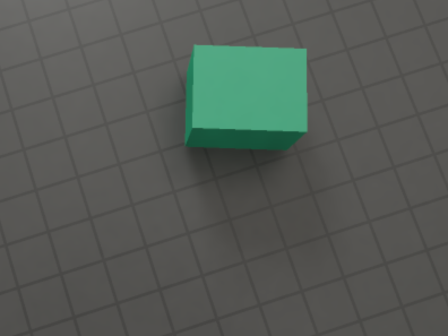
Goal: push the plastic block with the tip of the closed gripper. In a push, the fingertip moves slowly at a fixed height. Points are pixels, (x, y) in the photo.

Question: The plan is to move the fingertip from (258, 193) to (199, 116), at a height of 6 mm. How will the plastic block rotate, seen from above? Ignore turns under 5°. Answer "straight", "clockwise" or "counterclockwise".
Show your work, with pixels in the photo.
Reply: In the photo, it goes mostly up.
The center of mass is at (242, 100). Projected to the push's height, it's at (238, 107).
The push's line passes left of the center of mass.
Pushing up, left of the center of mass, turns it clockwise.
Answer: clockwise
